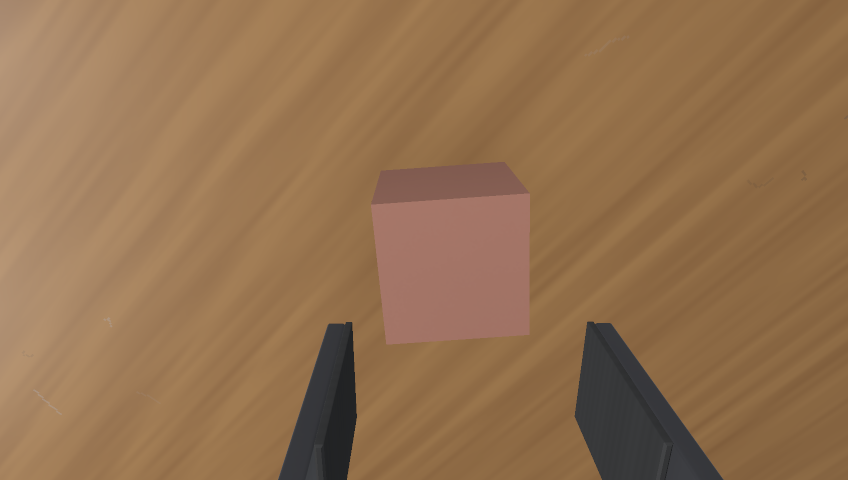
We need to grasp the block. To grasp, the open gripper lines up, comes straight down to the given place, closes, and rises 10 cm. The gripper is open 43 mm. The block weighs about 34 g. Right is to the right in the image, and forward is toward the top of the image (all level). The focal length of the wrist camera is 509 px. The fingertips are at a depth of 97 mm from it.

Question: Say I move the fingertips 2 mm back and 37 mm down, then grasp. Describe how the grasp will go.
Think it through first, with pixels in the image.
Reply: Open fingertips: (372, 295) and (538, 294)
Their height above the table: 17 mm
Way in: clear.
The fingers overlap it by 15 mm from their tips.
Width at the pads: 33 mm
Once gripped, the pads press on it head-on.
Weight: about 34 g
Center of mass: (449, 246), 12 mm horizontally from the middle of where it's gripped
The pads can hold that.
Answer: It's held firmly, and lifts cleanly.
